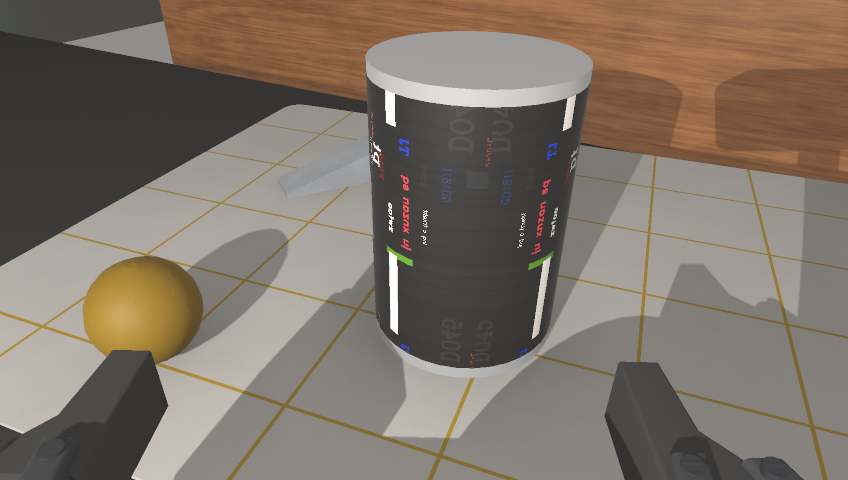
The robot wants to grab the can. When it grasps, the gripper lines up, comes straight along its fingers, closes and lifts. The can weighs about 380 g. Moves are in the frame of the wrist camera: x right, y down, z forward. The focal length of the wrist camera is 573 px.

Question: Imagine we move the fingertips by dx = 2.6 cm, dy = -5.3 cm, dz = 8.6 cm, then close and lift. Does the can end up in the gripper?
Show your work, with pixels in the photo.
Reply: Open fingertips: (327, 190) and (606, 196)
Their height above the table: 5.5 cm
Way in: clear.
The fingers overlap it by 4.4 cm from their tips.
Width at the pads: 7.3 cm
Once gripped, the pads press on it head-on.
Weight: about 380 g
Center of mass: (468, 202)
The pads can hold that.
Answer: Yes
